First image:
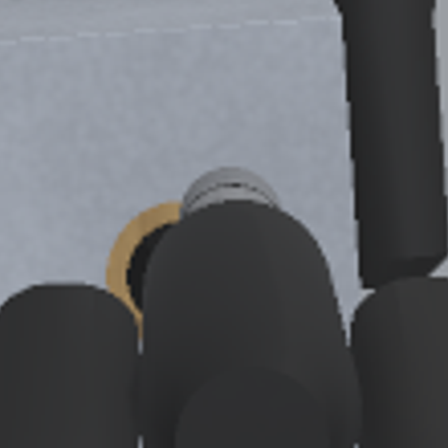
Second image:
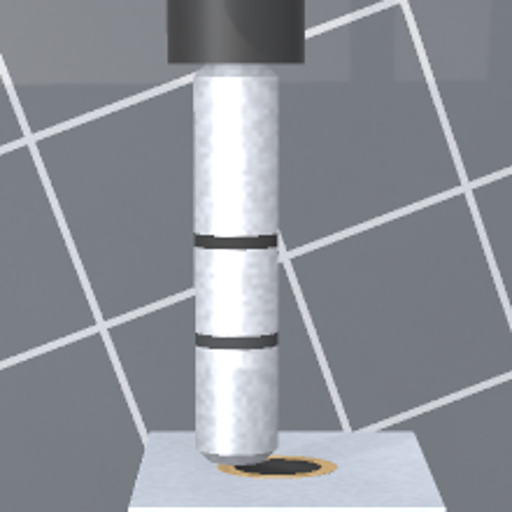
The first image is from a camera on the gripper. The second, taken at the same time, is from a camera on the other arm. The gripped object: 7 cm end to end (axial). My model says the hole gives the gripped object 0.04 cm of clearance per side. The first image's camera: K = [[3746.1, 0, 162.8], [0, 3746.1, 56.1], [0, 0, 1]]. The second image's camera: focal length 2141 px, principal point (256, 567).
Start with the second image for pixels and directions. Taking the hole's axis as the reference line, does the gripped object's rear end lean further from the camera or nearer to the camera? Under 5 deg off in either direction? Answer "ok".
ok
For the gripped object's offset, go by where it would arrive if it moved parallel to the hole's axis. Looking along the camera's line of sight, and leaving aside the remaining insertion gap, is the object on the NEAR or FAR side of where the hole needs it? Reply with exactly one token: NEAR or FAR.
NEAR
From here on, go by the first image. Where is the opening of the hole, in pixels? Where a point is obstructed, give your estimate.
(183, 276)
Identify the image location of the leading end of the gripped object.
(230, 215)
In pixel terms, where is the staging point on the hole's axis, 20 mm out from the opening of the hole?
(183, 331)
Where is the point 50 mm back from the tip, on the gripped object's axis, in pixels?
(244, 359)
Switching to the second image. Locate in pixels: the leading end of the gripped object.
(236, 459)
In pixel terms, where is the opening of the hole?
(277, 467)
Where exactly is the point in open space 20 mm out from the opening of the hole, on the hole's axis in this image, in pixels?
(278, 213)
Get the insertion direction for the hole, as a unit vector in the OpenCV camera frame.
[0.00, 0.97, 0.23]
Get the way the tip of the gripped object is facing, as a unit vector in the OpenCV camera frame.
[0.00, 0.97, 0.23]
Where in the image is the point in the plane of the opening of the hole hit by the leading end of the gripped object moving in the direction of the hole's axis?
(236, 476)
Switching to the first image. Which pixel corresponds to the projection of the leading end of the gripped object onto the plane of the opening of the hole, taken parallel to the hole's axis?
(230, 212)
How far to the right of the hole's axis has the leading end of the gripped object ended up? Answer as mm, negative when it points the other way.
3
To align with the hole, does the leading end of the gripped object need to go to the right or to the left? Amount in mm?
Left, 3 mm
